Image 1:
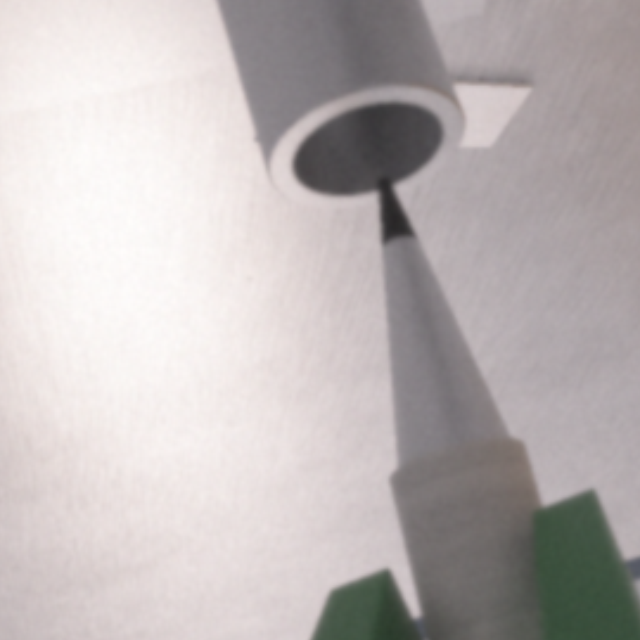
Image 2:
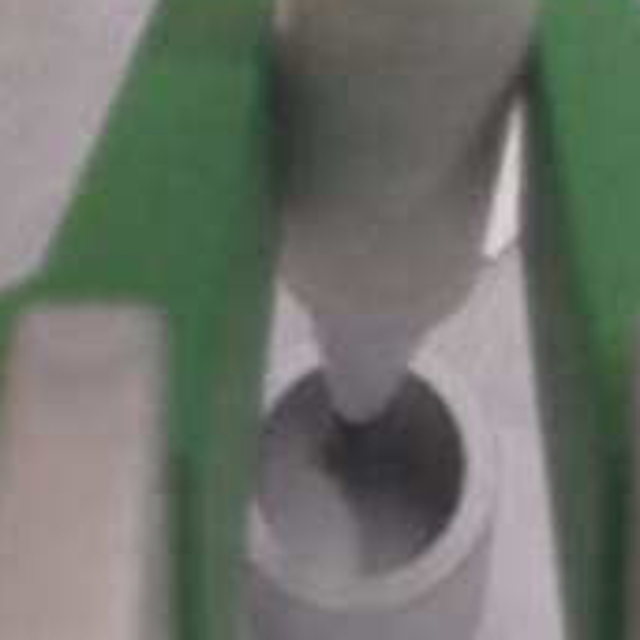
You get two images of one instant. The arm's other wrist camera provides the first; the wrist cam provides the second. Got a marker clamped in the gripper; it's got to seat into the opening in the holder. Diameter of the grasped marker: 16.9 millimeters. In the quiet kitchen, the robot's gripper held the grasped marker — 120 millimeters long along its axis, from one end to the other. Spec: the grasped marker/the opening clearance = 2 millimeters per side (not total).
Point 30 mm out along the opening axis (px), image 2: (354, 336)
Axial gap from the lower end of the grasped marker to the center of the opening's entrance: 4.4 mm
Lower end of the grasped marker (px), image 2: (353, 437)
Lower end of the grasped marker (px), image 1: (383, 180)

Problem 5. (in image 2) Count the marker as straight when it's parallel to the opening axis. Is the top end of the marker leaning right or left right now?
Right
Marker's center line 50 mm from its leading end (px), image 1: (479, 547)

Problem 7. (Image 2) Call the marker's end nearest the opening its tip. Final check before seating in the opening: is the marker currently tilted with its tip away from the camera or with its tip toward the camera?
It is tilted with its tip 1.5° toward the camera.

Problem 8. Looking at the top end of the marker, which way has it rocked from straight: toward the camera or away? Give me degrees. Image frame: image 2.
Away from the camera, 1.5°
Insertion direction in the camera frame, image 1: [-0.32, -0.87, 0.37]

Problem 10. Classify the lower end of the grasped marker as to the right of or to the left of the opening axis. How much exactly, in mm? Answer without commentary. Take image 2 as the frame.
Left, 0.4 mm
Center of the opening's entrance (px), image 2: (359, 463)

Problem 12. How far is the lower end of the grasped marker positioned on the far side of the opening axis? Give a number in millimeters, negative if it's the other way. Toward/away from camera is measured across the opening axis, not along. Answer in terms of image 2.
0.9
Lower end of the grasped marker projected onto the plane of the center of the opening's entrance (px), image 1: (374, 153)
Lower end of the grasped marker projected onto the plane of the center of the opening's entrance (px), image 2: (354, 453)
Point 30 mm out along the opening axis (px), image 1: (435, 349)
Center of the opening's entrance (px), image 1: (368, 151)
